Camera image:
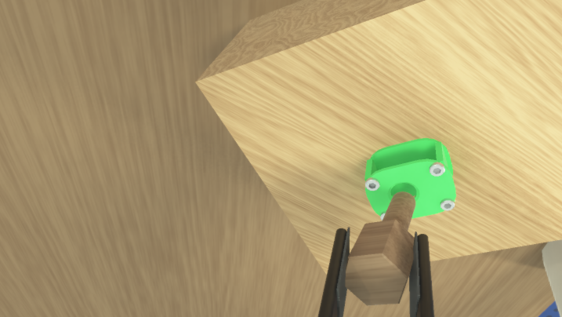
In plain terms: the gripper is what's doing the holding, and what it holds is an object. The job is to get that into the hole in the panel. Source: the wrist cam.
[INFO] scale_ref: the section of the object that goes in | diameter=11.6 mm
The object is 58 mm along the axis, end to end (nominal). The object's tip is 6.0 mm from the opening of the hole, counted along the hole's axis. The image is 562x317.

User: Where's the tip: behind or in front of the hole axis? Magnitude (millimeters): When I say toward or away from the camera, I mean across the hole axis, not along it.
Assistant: 0.0 mm
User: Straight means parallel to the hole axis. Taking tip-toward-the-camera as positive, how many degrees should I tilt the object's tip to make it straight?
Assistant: 14 degrees
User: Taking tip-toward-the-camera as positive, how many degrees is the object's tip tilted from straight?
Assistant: -14 degrees
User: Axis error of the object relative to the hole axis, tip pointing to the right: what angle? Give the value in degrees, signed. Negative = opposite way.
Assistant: 10
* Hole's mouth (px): (403, 194)
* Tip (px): (403, 202)
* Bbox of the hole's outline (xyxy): [390, 184, 416, 203]
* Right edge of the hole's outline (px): (416, 194)
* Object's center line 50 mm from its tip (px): (379, 267)
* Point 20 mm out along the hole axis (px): (403, 224)
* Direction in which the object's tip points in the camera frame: [0.24, -0.48, 0.84]
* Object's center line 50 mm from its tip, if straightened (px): (402, 292)
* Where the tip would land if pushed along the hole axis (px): (403, 194)
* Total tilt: 17 deg
